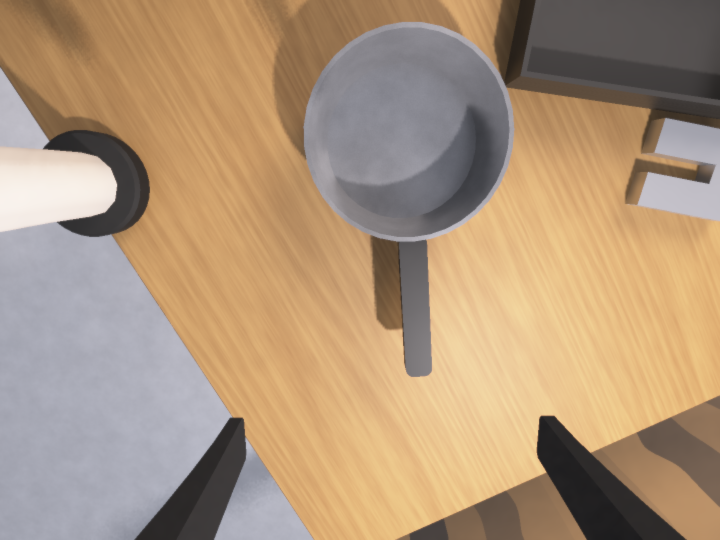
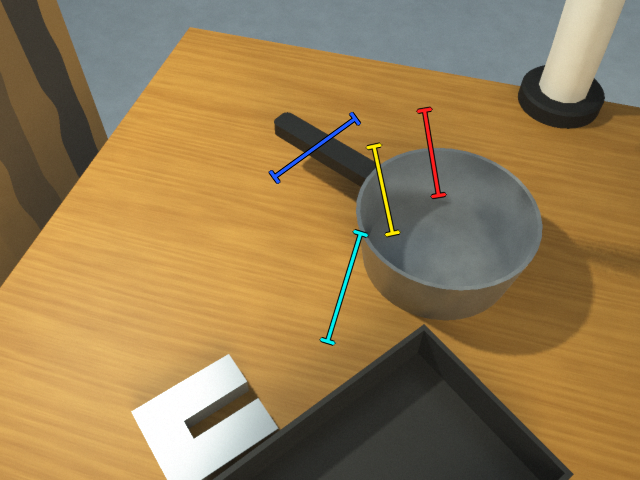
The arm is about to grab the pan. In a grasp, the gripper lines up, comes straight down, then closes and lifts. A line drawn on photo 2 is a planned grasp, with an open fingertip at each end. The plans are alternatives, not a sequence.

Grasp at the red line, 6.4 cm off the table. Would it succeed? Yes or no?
No

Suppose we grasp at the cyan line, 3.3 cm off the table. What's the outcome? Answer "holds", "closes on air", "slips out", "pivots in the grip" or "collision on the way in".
collision on the way in
